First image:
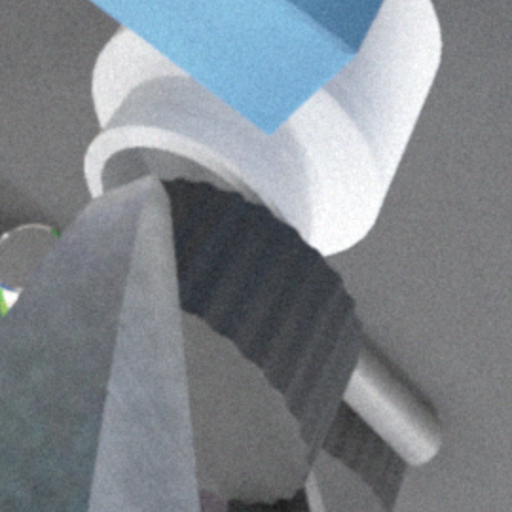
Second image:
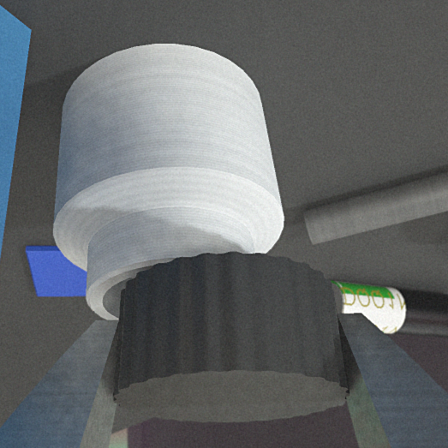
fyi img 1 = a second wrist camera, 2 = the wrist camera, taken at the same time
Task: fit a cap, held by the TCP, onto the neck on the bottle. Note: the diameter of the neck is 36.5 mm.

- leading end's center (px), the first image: (232, 285)
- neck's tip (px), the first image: (184, 218)
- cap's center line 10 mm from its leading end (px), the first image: (201, 338)
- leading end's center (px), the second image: (226, 300)
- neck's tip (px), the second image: (174, 300)
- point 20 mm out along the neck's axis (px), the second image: (180, 398)
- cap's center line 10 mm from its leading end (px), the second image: (228, 349)
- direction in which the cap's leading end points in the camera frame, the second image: [-0.01, -0.85, 0.52]
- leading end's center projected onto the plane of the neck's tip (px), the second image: (224, 286)
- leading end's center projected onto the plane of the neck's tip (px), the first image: (240, 269)
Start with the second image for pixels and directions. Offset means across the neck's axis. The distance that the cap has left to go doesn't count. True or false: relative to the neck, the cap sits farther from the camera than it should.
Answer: False
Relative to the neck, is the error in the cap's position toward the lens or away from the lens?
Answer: Toward the lens
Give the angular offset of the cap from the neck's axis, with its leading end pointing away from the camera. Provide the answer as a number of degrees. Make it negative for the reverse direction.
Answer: 0
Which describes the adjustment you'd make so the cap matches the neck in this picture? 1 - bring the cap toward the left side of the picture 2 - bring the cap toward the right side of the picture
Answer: 1
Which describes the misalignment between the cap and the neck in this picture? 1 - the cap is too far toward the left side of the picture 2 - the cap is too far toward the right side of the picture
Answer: 2
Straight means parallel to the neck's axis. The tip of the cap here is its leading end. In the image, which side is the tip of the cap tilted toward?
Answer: Right
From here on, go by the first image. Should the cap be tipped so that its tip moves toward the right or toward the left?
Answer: Its tip should move toward the left.
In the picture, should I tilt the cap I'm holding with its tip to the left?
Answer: Yes
